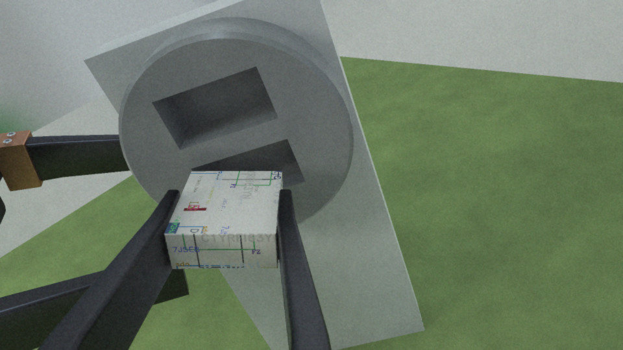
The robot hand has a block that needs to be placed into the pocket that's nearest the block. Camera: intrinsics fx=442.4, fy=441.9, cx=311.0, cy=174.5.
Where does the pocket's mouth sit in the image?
(249, 175)
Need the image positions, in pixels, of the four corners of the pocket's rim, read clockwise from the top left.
(191, 168), (287, 138), (305, 181), (214, 208)
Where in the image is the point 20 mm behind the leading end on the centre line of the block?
(231, 214)
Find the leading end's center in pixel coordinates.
(238, 186)
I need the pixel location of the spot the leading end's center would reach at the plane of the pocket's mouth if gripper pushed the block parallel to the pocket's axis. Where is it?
(240, 176)
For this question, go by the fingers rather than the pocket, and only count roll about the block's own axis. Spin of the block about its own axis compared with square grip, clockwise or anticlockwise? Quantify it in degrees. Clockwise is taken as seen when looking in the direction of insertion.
0 degrees
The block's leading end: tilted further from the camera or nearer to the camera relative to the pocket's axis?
Further
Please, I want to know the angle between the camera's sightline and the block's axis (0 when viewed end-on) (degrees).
34 degrees
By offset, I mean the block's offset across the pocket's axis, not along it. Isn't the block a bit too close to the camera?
No
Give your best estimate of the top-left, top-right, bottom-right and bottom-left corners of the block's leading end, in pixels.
(191, 170), (282, 170), (283, 202), (196, 202)
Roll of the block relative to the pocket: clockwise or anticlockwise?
Clockwise
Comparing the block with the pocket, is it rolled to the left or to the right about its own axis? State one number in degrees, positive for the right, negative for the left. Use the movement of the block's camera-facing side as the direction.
+19
